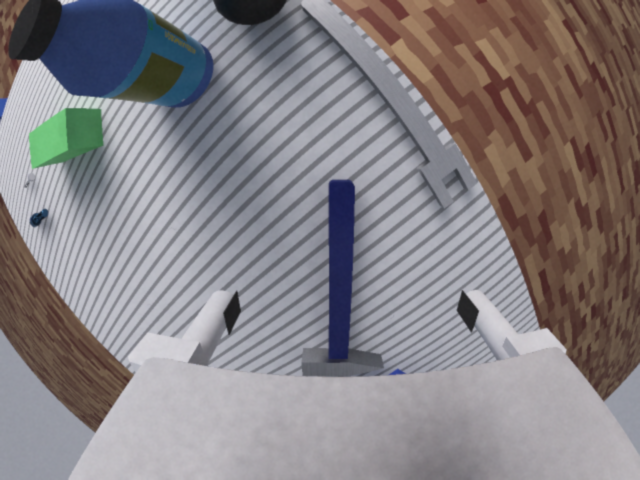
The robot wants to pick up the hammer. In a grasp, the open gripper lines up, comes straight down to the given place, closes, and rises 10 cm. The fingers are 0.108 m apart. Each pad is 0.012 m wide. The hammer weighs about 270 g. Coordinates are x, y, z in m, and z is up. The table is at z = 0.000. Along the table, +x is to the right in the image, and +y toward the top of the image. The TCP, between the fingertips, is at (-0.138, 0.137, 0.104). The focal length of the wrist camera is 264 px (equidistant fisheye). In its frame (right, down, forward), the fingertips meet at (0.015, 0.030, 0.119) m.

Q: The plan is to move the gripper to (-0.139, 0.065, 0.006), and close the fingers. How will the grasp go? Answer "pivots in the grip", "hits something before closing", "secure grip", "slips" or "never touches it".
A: secure grip

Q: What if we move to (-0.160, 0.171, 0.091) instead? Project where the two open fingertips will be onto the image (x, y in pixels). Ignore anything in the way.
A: (198, 226) and (421, 227)

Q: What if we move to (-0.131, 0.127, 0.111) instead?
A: (251, 326) and (469, 322)

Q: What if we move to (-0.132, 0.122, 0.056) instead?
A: (271, 281) and (432, 281)

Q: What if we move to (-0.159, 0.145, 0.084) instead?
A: (211, 267) and (410, 269)

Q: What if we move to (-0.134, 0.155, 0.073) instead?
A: (258, 243) and (448, 244)

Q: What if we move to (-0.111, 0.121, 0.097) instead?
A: (297, 322) and (485, 314)

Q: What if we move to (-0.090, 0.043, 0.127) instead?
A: (333, 443) and (487, 422)

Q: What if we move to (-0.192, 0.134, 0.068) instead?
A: (181, 269) and (347, 274)
